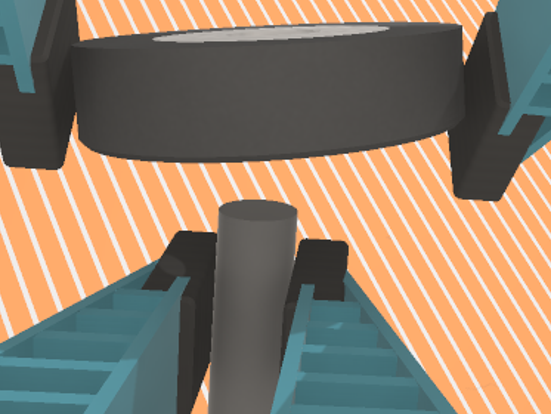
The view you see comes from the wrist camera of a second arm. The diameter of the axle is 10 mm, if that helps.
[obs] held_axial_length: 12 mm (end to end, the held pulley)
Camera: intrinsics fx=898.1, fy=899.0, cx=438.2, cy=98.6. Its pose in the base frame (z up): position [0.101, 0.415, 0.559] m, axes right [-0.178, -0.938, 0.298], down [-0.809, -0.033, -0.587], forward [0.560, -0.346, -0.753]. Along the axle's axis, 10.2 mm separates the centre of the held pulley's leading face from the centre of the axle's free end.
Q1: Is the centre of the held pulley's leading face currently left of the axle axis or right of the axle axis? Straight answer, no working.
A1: right
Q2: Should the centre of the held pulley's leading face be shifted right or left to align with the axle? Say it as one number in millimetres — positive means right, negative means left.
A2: -2.0
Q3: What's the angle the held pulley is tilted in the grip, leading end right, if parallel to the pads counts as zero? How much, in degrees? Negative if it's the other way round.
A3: 9
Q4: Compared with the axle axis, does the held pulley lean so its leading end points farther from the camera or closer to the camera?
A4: closer
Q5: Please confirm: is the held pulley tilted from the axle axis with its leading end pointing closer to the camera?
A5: yes
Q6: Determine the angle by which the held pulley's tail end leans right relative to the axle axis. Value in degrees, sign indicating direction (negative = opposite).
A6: -7
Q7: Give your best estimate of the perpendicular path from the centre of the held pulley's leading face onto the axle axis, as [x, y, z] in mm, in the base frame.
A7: [-2.8, 2.7, 2.8]
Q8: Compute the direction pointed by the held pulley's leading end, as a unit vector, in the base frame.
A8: [-0.73, -0.11, -0.67]
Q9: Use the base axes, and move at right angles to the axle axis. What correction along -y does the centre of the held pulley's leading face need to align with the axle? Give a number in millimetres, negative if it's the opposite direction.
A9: -2.7
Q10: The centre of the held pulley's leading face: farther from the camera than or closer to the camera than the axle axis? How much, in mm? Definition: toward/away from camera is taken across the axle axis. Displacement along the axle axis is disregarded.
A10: 4.4 mm farther
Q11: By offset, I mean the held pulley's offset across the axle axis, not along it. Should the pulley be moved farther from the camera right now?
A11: No
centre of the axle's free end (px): (258, 209)
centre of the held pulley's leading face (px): (279, 126)
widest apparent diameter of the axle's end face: 79 px
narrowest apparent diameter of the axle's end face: 22 px
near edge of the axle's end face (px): (257, 221)
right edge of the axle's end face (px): (297, 211)
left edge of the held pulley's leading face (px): (83, 138)
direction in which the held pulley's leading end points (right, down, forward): [0.04, 0.99, 0.13]
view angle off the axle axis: 74°
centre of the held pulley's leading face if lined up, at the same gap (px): (263, 131)
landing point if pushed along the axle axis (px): (274, 201)
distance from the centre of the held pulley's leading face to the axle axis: 4.8 mm
